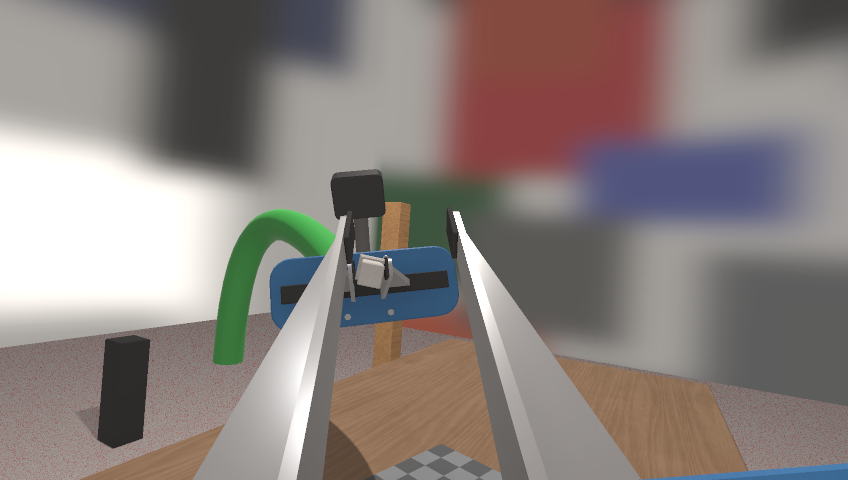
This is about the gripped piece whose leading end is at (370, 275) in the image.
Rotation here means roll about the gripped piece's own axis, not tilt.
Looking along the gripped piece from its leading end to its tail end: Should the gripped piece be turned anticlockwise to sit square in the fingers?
Yes

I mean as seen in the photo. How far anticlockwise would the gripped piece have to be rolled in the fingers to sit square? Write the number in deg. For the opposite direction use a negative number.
17
